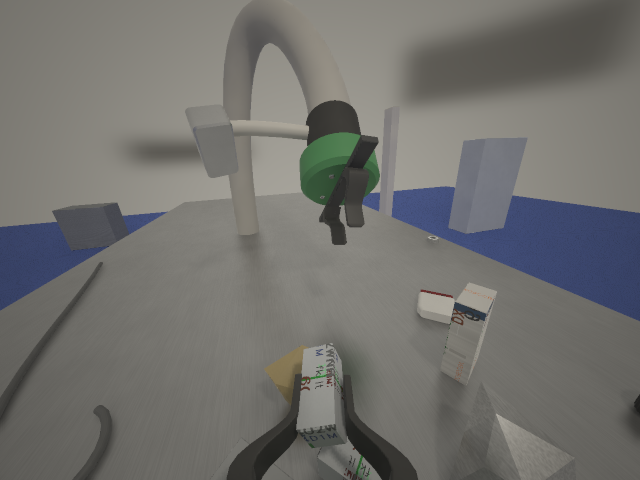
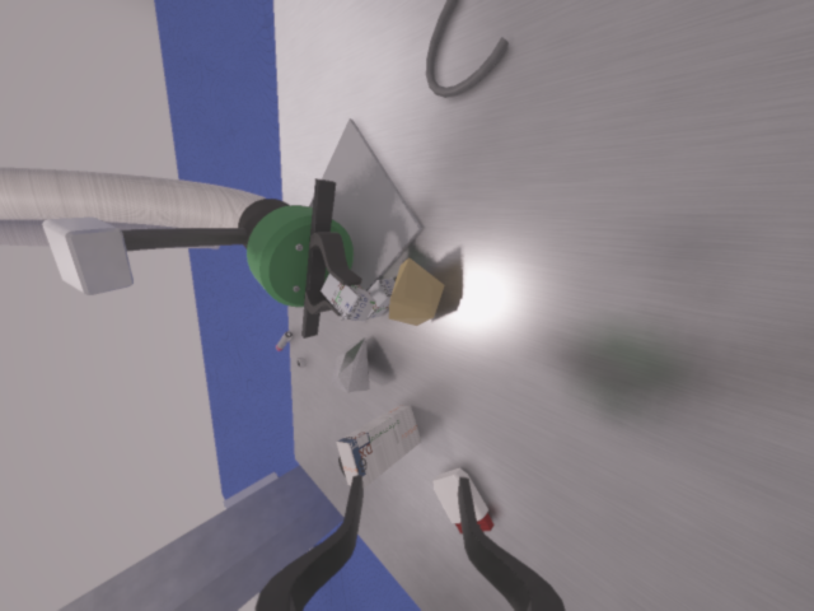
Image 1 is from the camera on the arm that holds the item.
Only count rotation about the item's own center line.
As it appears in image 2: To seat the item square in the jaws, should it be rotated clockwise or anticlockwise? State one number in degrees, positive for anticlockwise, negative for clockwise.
20
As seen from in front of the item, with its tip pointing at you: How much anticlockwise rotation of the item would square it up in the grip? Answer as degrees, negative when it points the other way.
20
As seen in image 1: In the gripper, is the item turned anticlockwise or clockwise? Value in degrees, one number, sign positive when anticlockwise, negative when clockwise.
20
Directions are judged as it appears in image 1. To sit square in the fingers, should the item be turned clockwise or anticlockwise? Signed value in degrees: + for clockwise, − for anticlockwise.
20
